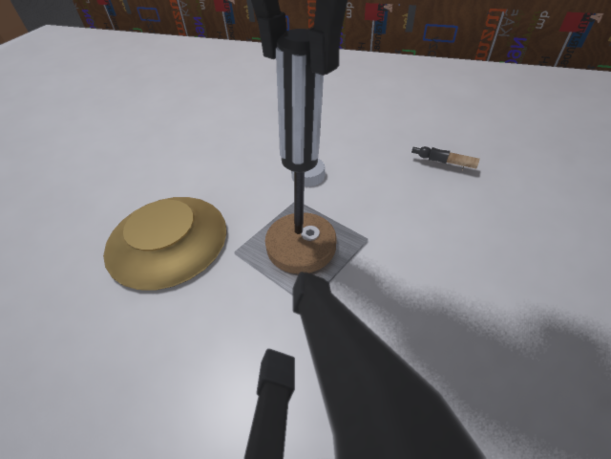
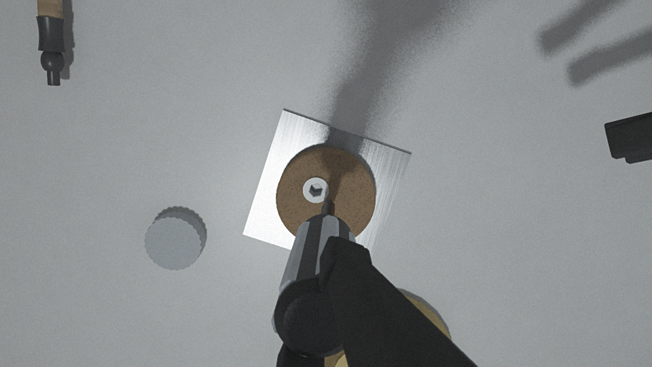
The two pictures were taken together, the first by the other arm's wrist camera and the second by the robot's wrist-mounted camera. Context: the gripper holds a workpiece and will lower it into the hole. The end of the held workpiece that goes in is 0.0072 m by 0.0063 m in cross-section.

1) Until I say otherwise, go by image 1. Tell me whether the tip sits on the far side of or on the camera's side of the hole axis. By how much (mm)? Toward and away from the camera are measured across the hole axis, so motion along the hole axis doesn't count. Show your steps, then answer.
Image 1: tip at (298, 231), hole at (310, 232)
Image 2: tip at (328, 205), hole at (315, 190)
Let g be the gap along the axis, d the offset away from image 1's camera, and s the offset to the right in image 1
s ≈ -9.3 mm
In image 1 it looks 1.2 mm out along the axis: 0.67 g + 0.74 d + 0.02 s = 1.2
In image 2 it looks 8.0 mm across the axis (right is positive): -0.87 d - 0.49 s = 8.0
Solving: g = 6.4 mm, d = -4.0 mm
=> 4.0 mm to the camera's side
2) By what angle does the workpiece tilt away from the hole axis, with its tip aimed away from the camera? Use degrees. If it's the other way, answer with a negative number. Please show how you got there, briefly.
If it were straight, the workpiece would be seen about 43° from end-on
It's seen about 42° from end-on
Its tail end leans 43 - 42 = 1° towards the camera, so its tip points away from the camera
=> 1
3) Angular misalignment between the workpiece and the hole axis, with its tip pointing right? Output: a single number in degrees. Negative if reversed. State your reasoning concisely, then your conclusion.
Tip at (298, 231)
50 mm back along its center line: (299, 183)
If it were straight, that would be at (294, 183)
The difference has a component of 5.0 px right
At about 1.44 px/mm, that's 5.0 / 1.44 = 3.5 mm
Its tail end leans asin(3.5 / 50) = 4° that way, so its tip points left
=> -4
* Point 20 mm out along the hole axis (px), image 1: (309, 215)
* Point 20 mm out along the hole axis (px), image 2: (314, 200)
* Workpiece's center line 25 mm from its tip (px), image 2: (327, 215)
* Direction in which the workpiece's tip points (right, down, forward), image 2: [0.02, -0.18, 0.98]
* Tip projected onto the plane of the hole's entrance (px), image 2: (328, 201)
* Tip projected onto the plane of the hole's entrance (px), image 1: (299, 236)
